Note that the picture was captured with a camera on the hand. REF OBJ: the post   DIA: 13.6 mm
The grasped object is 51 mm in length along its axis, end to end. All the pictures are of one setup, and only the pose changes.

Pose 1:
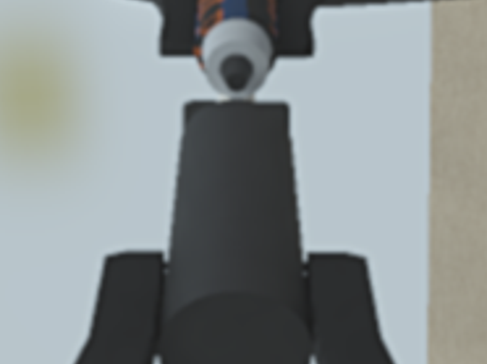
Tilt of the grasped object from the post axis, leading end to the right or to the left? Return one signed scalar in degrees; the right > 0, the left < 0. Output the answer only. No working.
0

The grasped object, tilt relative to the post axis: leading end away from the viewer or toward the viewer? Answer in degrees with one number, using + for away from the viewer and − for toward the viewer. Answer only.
0
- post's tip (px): [236, 82]

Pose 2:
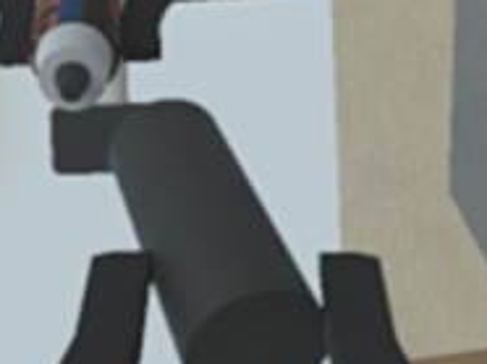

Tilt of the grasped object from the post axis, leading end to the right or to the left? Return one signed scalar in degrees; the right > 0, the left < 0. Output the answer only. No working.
-11

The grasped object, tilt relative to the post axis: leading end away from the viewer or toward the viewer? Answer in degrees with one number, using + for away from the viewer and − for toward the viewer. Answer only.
0
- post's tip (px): [71, 93]

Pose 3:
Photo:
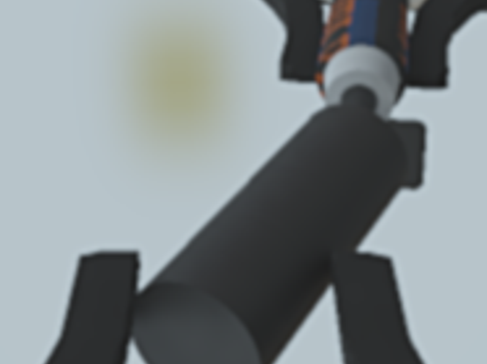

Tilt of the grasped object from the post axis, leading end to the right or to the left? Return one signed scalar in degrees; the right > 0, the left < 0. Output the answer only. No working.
19

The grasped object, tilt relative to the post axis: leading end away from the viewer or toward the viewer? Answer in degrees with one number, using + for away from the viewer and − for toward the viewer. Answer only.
-2
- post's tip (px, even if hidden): [357, 116]

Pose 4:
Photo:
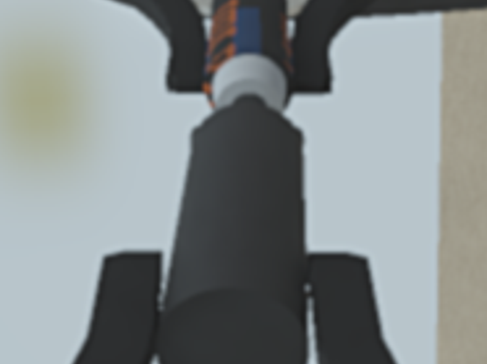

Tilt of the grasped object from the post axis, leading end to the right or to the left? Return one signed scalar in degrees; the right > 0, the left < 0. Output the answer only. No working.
2

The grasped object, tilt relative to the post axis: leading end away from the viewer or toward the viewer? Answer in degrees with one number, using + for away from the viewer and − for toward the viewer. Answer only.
1
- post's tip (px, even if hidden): [249, 124]
